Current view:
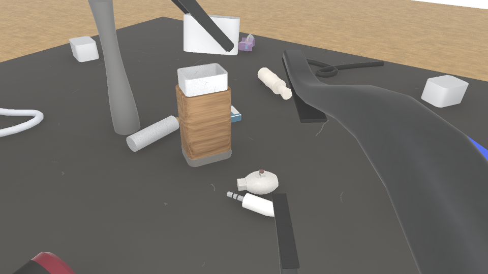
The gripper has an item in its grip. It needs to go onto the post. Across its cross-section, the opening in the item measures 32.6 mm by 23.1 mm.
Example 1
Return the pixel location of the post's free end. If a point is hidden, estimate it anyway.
[202, 71]
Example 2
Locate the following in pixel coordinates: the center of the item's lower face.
[211, 50]
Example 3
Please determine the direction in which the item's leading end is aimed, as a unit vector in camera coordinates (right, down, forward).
[-0.08, 0.92, 0.39]
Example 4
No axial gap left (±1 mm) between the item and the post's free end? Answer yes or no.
No
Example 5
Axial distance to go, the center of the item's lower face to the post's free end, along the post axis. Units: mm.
14.0 mm
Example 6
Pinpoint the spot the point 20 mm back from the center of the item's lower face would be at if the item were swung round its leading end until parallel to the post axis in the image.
[210, 21]
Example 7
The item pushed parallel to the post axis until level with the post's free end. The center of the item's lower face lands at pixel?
[212, 69]
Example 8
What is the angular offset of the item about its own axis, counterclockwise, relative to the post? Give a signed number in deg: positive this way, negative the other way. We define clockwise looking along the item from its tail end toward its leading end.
-25
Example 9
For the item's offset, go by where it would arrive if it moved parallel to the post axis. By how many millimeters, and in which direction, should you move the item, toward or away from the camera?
2.9 mm toward the camera
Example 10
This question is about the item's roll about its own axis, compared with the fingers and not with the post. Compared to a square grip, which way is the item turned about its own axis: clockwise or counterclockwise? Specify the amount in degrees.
Clockwise, 25°
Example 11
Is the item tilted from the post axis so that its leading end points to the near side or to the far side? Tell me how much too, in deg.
Near side, 10°
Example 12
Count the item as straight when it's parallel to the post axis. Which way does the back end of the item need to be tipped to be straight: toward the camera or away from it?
The back end needs to be tipped toward the camera.
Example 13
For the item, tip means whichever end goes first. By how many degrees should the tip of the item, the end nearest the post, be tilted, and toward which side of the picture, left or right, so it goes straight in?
4° to the right
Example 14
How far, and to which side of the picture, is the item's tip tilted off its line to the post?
4° to the left
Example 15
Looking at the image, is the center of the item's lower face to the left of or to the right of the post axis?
Right
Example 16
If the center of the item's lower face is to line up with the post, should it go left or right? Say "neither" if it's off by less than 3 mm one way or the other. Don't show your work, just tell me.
Left
